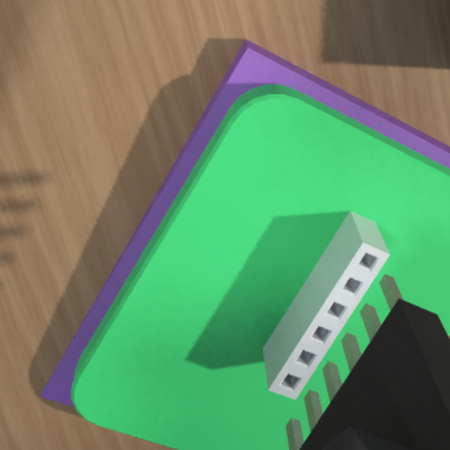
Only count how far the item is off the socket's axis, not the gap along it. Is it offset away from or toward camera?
Toward
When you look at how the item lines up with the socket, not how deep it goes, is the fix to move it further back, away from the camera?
Yes
